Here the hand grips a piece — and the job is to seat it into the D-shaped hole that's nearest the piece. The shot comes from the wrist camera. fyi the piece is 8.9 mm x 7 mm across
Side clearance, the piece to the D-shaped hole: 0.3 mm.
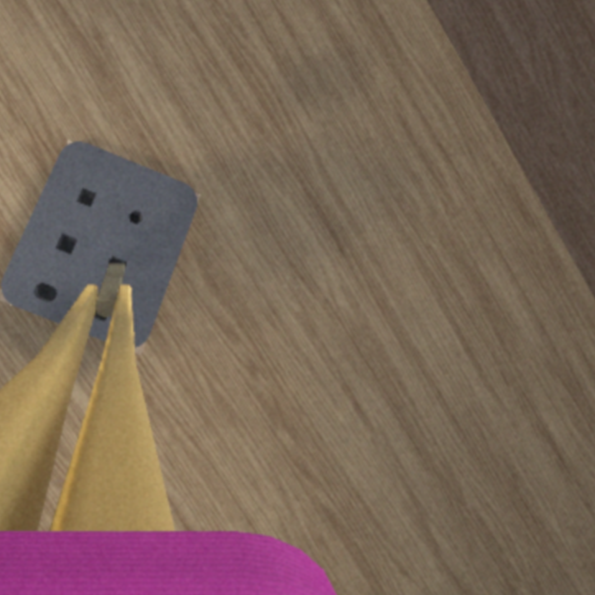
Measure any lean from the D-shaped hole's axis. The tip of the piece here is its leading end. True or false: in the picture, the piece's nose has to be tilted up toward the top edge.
False
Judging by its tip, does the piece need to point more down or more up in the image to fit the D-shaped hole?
down
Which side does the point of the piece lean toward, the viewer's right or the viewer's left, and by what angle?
The viewer's right, 6°
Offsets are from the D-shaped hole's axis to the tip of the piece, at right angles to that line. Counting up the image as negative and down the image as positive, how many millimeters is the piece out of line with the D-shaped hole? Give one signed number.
+2.9 mm
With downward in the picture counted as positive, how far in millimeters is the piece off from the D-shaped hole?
+2.9 mm
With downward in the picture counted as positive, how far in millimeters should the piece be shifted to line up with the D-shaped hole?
-2.9 mm
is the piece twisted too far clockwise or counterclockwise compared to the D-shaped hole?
counterclockwise
